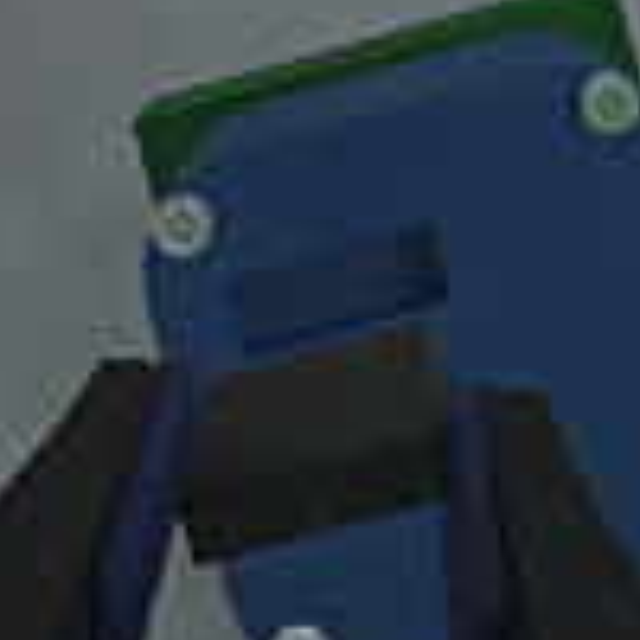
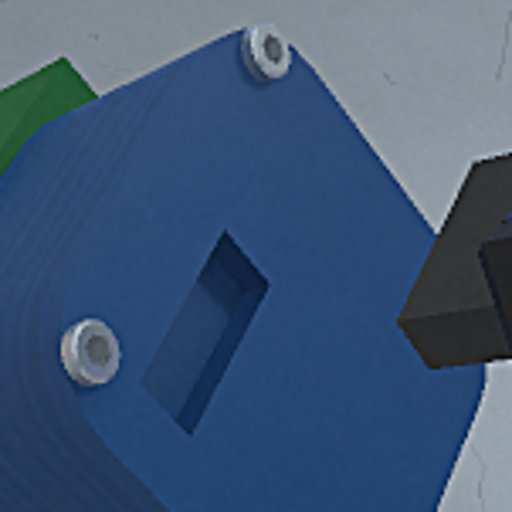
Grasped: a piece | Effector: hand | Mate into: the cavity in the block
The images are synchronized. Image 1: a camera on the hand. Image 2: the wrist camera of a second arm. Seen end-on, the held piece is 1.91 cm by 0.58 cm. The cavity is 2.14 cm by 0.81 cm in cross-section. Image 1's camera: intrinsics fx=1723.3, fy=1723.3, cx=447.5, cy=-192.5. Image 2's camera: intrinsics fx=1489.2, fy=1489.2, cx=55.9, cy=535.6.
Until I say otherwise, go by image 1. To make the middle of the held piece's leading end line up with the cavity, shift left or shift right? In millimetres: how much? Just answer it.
1 mm right
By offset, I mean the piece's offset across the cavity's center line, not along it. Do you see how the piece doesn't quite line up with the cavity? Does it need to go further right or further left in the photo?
It needs to go further right.
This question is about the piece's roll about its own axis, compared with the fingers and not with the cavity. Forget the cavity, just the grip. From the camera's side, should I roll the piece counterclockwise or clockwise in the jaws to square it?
clockwise
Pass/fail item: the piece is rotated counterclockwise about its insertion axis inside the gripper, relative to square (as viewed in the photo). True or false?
True
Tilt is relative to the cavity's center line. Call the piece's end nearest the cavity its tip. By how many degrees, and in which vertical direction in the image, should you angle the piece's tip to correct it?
4.9° down
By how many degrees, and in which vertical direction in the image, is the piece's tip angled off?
4.9° up
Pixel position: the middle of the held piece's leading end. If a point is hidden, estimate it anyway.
[322, 380]
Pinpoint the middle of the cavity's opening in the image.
[337, 290]
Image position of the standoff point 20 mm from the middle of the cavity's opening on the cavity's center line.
[334, 349]
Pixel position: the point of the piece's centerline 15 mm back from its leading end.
[316, 461]
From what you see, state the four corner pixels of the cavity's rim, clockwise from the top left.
[222, 280], [430, 221], [452, 299], [244, 360]
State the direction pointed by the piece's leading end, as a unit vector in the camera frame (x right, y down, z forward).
[-0.04, -0.07, 1.00]
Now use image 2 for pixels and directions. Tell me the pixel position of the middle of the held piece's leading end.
[445, 265]
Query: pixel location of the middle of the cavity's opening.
[207, 331]
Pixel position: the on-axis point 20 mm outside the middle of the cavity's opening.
[366, 285]
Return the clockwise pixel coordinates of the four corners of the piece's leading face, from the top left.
[467, 174], [490, 212], [421, 359], [396, 321]
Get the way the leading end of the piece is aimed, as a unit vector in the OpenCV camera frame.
[-0.67, 0.03, 0.74]
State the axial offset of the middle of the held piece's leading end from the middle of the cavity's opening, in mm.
29
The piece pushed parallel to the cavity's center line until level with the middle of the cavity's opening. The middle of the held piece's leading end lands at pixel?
[203, 334]
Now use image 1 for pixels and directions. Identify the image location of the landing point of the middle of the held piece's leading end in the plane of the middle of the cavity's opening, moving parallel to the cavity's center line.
[330, 289]
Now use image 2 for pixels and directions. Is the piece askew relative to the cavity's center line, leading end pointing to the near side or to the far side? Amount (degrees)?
1.6° to the near side
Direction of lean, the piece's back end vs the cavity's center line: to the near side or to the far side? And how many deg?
1.6° to the far side
